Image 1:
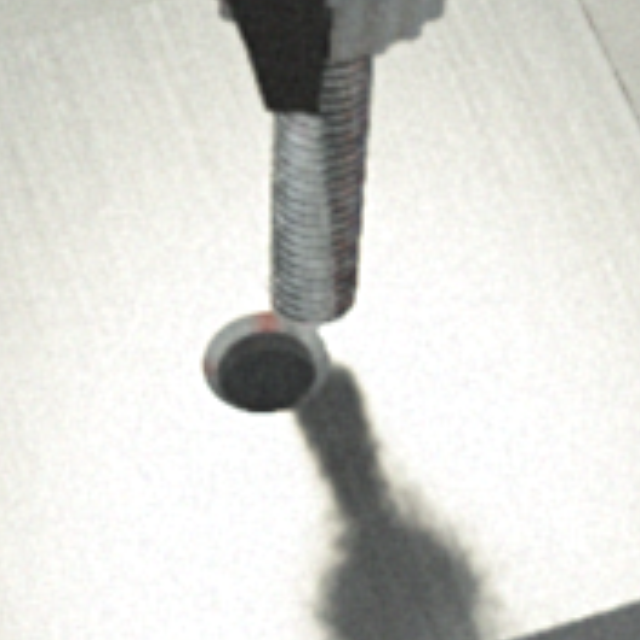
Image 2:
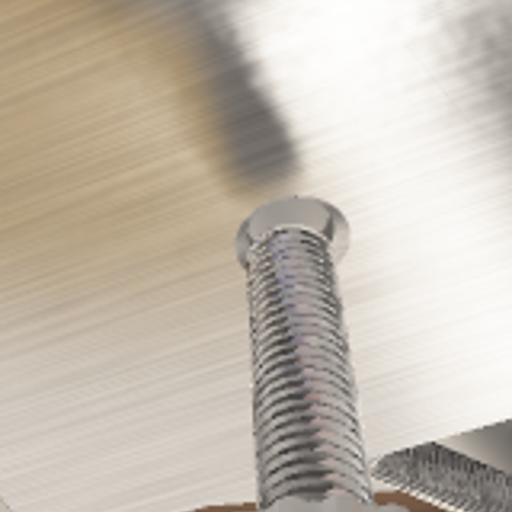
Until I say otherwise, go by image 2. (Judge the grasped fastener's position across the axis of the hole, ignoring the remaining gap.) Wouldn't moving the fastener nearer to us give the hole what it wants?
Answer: No
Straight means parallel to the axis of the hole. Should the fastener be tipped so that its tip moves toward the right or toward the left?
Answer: Its tip should move toward the left.
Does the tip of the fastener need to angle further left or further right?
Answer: Further left
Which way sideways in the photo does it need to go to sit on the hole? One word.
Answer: right
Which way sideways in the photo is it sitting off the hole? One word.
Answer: left
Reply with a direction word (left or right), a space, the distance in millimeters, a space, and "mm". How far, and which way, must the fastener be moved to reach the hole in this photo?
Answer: right 0.8 mm
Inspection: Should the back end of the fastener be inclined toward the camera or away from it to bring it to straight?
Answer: The back end should be inclined 6° away from the camera.
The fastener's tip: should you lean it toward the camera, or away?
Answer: toward
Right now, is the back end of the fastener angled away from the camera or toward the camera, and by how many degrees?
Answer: Toward the camera, 6 degrees
